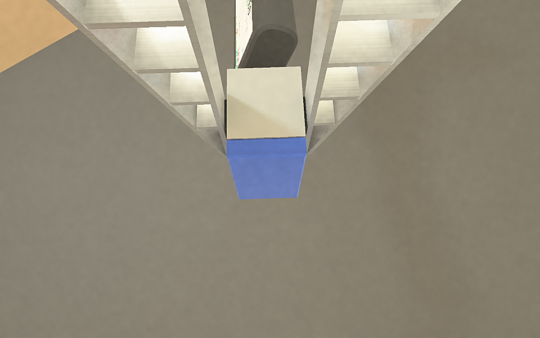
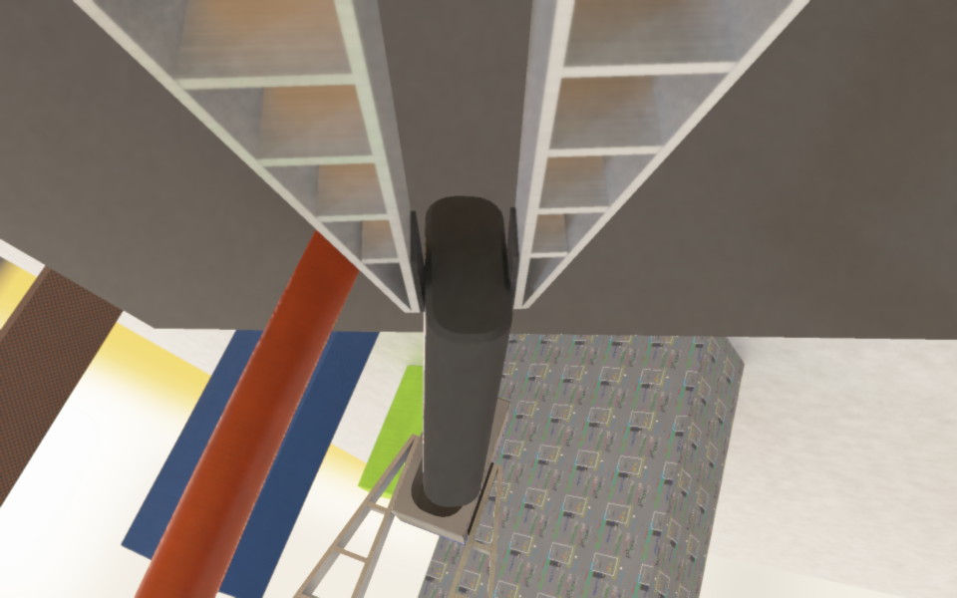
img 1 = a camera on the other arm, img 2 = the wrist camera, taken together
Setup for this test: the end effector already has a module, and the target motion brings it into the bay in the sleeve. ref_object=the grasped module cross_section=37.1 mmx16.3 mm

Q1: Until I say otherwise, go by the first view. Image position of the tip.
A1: (264, 67)

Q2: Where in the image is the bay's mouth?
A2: (264, 102)

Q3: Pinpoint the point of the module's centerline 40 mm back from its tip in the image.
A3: (260, 4)

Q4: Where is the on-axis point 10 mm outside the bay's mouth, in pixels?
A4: (264, 78)

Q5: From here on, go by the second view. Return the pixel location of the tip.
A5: (450, 445)

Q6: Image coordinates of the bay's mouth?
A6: (452, 454)

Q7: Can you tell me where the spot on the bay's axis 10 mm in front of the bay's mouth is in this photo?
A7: (451, 447)

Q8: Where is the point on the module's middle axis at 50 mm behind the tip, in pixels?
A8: (458, 354)

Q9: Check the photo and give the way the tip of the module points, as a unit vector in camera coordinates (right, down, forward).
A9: [-0.07, 0.60, 0.80]

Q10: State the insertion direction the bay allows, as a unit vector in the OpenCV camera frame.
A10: [0.00, 0.40, 0.92]

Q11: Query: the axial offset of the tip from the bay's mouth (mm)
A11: 14.8 mm

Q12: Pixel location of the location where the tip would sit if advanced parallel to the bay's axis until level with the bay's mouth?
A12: (452, 455)

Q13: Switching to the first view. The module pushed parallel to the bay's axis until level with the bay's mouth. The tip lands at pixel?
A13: (265, 101)

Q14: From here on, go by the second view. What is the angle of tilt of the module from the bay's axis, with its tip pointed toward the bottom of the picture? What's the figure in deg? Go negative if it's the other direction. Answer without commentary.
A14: 13

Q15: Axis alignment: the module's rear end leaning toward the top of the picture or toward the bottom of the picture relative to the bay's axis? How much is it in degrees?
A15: Up, 13°

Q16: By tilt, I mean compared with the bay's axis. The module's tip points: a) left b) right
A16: a

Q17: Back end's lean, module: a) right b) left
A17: a

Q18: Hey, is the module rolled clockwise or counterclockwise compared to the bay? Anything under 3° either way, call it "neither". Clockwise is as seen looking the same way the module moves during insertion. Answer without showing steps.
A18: Counterclockwise

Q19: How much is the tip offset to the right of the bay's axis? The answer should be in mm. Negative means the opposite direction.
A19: 0.0

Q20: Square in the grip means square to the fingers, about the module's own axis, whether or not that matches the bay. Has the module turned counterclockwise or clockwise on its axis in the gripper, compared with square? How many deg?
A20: Counterclockwise, 1°
